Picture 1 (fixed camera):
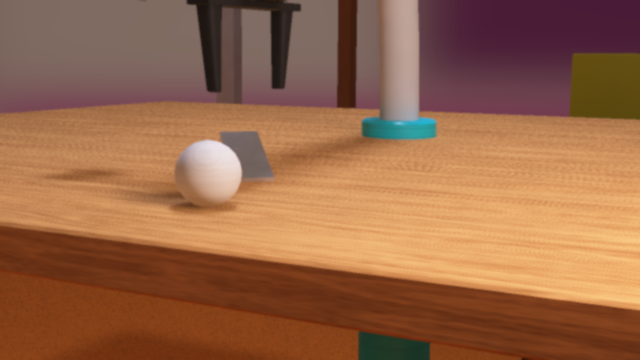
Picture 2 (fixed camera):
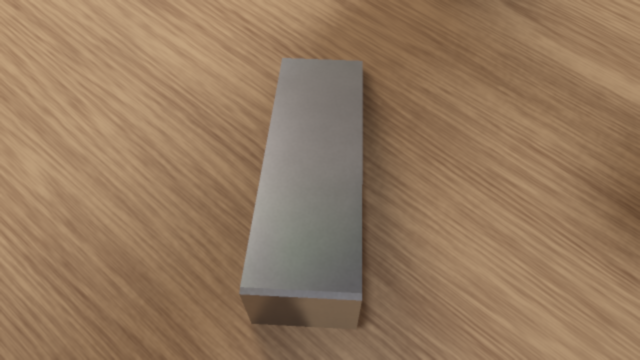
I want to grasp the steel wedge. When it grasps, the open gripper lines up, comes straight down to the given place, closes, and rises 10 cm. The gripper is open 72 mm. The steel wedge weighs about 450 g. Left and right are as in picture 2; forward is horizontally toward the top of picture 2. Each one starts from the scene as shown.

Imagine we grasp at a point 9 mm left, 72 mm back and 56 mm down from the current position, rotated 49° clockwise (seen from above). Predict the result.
It's held firmly, and lifts cleanly.

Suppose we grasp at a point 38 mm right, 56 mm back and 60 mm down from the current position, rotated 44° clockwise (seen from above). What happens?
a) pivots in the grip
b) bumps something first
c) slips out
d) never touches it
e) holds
b

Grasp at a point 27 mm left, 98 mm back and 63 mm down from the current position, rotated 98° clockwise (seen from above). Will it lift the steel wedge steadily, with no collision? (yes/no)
no
